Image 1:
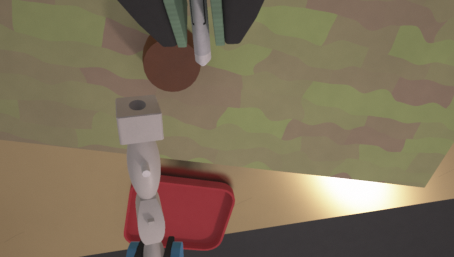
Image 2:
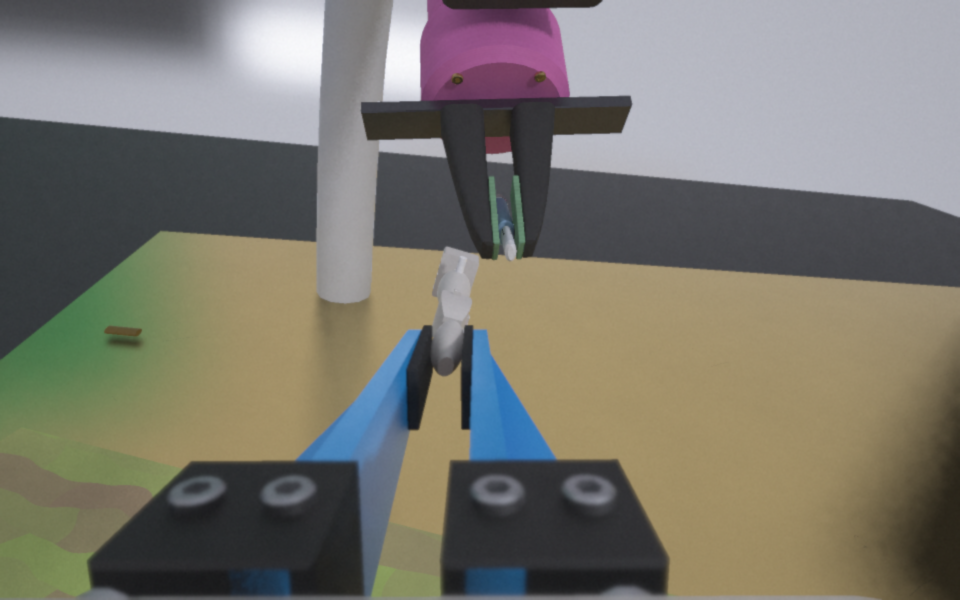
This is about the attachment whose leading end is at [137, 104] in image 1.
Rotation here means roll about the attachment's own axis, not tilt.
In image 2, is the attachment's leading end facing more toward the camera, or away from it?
away
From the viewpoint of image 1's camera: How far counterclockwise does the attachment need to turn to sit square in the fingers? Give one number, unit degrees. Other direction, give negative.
-17
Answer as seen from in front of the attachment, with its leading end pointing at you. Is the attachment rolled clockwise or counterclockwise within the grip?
counterclockwise
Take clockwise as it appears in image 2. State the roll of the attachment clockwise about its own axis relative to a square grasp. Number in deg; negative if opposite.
17
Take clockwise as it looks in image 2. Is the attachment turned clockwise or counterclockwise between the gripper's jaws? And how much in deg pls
clockwise, 17°
